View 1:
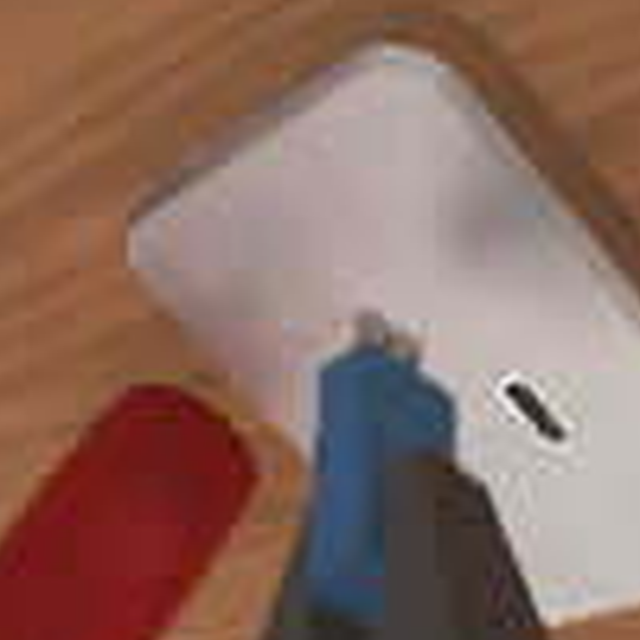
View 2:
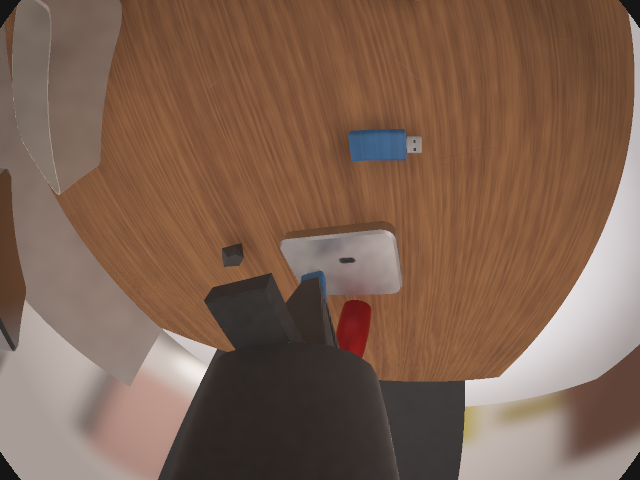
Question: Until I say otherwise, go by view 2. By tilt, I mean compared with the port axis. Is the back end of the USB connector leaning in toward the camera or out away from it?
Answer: toward

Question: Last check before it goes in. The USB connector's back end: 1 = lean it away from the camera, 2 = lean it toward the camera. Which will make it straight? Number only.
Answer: 1

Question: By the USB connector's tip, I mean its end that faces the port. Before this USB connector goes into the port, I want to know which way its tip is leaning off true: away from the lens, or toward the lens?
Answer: Away from the lens

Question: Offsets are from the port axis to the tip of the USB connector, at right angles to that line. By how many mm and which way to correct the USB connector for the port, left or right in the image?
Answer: 16.8 mm right

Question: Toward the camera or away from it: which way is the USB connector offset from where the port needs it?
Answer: Away

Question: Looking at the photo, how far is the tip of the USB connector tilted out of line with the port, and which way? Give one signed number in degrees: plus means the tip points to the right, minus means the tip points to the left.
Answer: -10.1°

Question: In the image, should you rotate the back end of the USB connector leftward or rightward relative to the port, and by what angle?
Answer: Leftward, 10.1°
